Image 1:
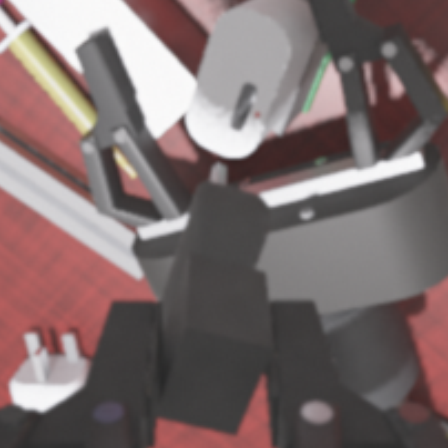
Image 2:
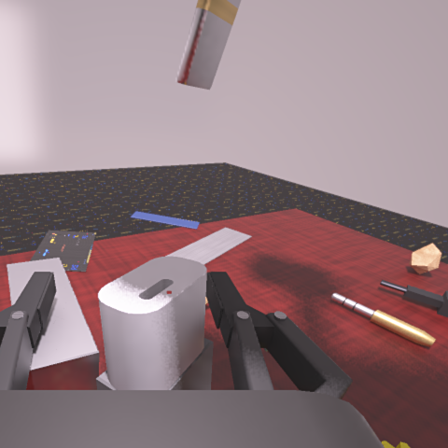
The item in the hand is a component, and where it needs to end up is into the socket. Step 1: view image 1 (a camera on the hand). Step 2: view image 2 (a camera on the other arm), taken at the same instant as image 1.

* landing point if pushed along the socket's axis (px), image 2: (189, 298)
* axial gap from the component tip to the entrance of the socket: 65.7 mm
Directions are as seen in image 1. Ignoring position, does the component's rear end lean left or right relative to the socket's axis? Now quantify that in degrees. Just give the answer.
20° right
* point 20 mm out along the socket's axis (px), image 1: (223, 124)
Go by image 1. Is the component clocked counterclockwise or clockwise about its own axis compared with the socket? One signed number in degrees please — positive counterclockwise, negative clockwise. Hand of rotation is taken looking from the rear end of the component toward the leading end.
1
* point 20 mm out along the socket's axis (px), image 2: (155, 238)
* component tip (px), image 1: (212, 189)
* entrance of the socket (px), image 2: (156, 288)
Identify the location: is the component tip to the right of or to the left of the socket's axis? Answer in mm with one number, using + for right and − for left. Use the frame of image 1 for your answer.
13.3
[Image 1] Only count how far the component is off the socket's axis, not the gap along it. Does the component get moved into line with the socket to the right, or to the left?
left
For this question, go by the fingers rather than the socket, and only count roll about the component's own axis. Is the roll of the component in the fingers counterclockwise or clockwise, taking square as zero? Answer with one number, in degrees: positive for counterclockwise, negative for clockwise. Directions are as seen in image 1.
-17
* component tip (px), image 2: (193, 86)
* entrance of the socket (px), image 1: (243, 107)
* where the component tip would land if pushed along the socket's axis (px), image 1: (280, 122)
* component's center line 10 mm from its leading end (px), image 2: (207, 41)
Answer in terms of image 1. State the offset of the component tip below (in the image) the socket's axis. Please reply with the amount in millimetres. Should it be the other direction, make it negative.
3.5
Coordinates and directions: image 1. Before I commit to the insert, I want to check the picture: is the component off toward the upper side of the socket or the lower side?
It's off toward the lower side in the picture.
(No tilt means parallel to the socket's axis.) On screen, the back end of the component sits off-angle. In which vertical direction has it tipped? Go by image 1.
Down
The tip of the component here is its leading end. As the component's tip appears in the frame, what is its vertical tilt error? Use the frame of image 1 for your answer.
Tip tilted up
